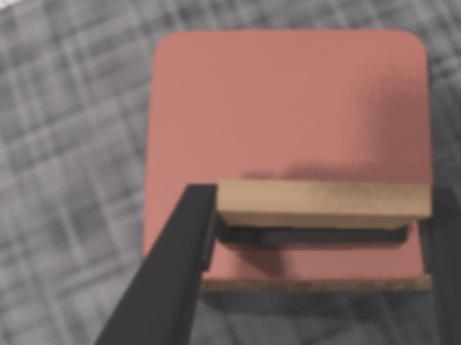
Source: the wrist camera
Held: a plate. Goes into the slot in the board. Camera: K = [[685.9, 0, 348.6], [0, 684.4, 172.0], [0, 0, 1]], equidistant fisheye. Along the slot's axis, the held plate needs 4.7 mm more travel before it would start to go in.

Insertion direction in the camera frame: [-0.05, 0.21, 0.98]
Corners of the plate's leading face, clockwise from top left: (228, 200), (393, 204), (393, 228), (227, 225)
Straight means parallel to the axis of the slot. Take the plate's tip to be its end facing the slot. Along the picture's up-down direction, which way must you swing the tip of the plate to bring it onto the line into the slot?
Downward
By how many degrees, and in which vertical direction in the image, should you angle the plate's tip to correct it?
4° down
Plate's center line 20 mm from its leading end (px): (318, 206)
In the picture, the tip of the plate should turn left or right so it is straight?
right
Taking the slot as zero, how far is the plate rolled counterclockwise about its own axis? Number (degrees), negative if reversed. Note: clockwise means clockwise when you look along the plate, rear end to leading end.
-1
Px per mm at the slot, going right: 4.2
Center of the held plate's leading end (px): (311, 214)
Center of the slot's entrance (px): (312, 217)
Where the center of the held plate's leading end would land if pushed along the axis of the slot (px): (311, 217)
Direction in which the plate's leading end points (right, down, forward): [-0.12, 0.14, 0.98]
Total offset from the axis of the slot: 0.2 mm
